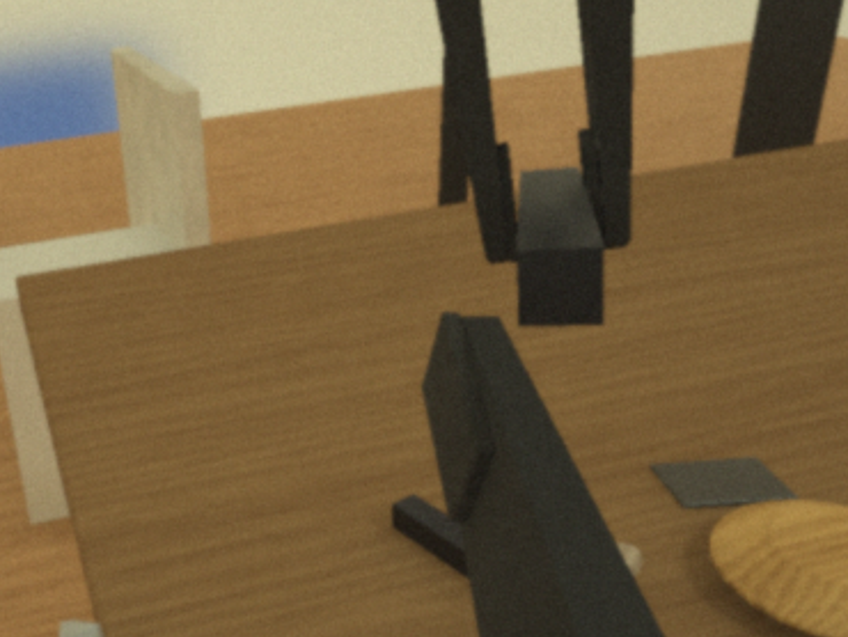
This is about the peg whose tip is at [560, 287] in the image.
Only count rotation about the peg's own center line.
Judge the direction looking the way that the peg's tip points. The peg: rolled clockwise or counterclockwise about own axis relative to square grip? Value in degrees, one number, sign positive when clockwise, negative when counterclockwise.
-5
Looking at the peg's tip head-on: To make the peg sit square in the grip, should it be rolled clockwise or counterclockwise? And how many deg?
Counterclockwise, 5°
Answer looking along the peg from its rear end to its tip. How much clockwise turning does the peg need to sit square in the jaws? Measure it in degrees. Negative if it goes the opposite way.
5
